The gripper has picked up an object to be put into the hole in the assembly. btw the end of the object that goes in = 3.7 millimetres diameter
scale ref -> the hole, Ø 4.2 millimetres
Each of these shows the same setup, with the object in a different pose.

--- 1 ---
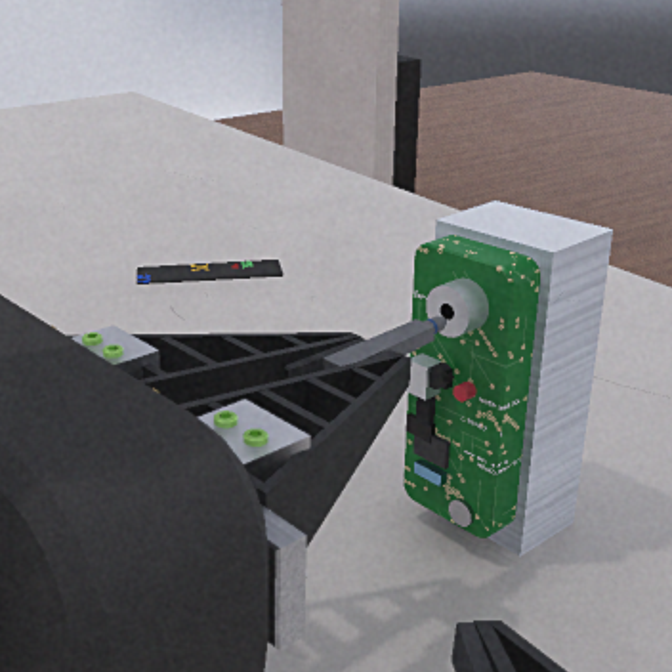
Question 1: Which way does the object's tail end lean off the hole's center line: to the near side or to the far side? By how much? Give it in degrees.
far side, 1°

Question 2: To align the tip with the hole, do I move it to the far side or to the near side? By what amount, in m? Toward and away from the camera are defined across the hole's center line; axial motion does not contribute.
far side, 0.001 m

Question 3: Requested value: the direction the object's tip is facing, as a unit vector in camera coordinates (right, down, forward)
[0.81, -0.31, 0.50]

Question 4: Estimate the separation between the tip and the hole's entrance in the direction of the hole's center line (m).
0.004 m

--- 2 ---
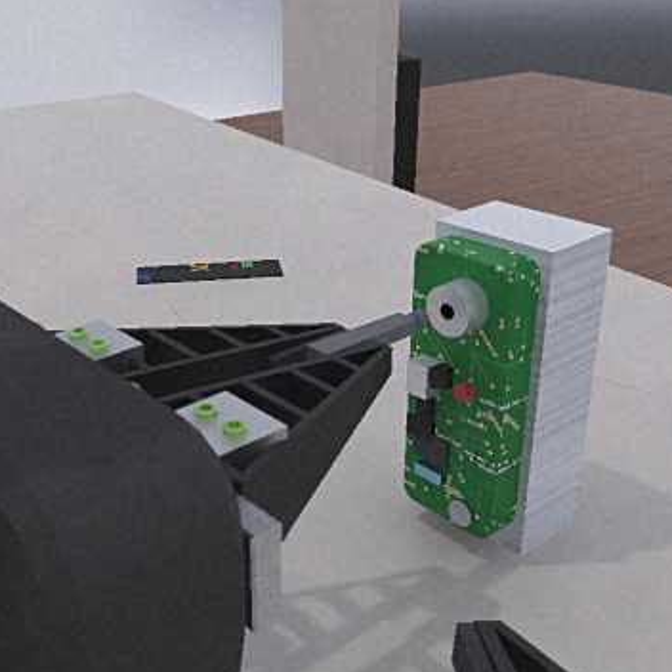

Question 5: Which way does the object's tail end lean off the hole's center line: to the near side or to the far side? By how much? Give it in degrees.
0°

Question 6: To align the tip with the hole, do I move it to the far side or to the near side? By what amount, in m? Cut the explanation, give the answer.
near side, 0.003 m

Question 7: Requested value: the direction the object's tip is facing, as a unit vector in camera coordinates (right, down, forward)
[0.81, -0.27, 0.52]

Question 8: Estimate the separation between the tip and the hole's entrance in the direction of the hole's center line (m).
0.004 m

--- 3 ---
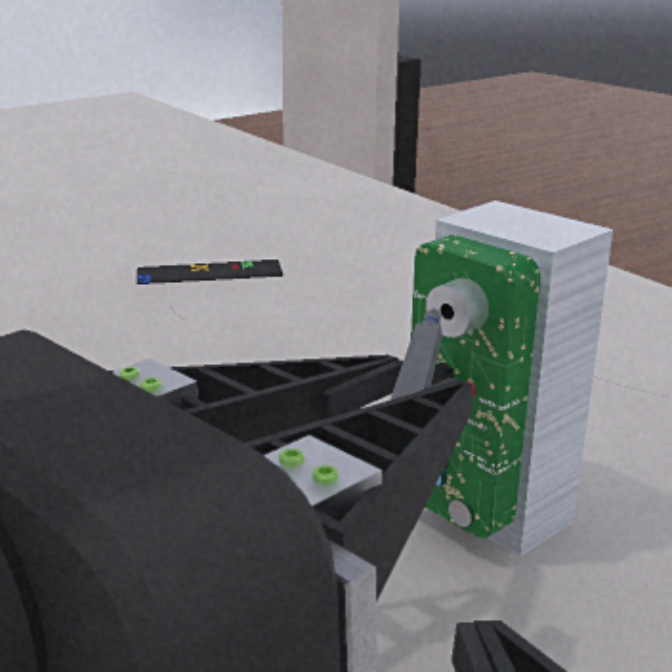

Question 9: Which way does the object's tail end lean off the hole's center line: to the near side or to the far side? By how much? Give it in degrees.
near side, 17°

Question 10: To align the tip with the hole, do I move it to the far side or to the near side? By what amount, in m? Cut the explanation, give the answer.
0.000 m

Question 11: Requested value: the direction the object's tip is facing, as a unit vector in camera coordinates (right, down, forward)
[0.36, -0.63, 0.68]

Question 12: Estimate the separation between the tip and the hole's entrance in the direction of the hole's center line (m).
0.004 m

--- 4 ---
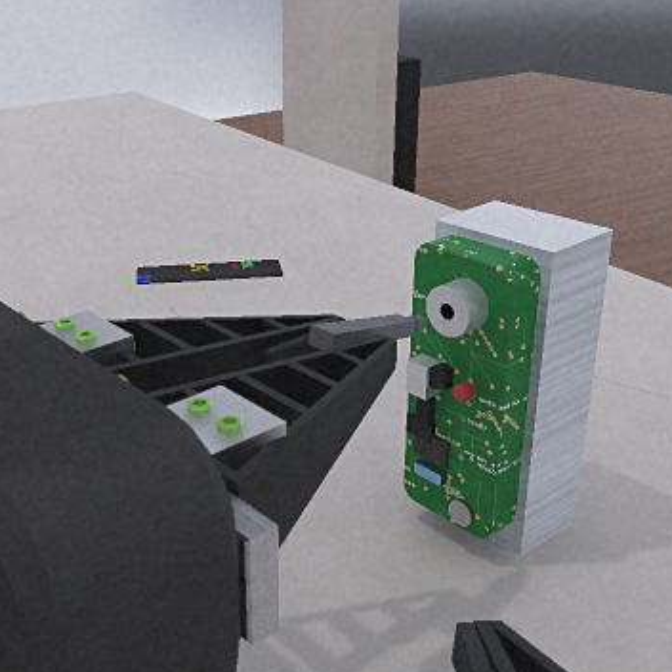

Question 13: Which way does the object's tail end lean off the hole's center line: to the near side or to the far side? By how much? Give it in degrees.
near side, 10°

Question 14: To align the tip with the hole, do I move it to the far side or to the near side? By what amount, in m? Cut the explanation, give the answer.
far side, 0.001 m

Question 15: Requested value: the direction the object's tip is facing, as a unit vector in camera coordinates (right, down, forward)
[0.76, -0.10, 0.65]

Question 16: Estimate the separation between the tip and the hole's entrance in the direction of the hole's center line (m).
0.010 m

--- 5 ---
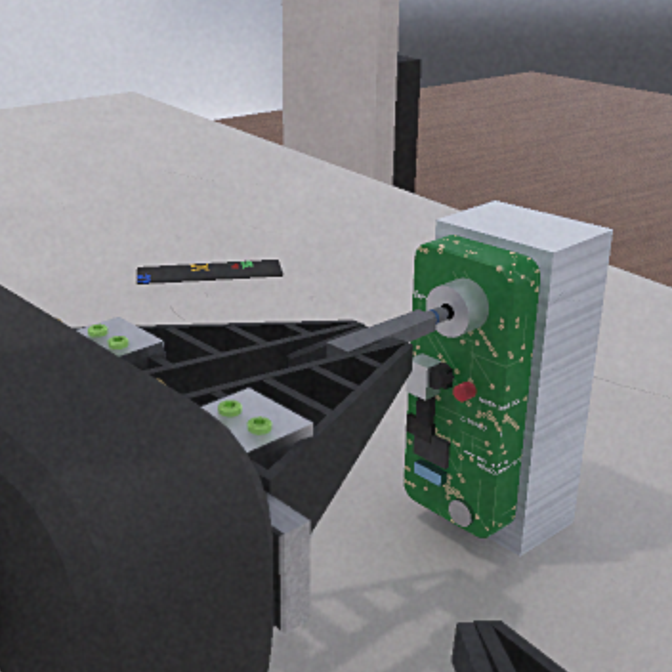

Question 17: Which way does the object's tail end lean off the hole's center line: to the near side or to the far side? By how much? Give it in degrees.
0°

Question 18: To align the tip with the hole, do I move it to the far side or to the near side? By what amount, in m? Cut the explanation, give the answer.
0.000 m

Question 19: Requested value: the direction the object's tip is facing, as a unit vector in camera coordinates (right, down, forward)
[0.81, -0.27, 0.52]

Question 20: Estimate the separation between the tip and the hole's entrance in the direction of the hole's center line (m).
0.001 m

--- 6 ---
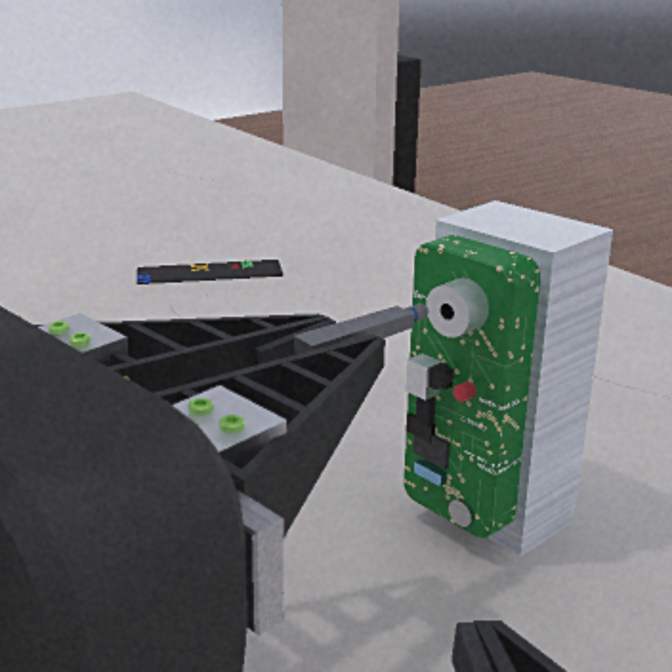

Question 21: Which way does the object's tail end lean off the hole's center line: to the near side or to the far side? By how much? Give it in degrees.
far side, 5°

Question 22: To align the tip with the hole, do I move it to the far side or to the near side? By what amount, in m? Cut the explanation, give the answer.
far side, 0.002 m

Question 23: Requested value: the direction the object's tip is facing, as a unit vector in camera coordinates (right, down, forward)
[0.86, -0.25, 0.45]

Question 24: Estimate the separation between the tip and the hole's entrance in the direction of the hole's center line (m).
0.008 m
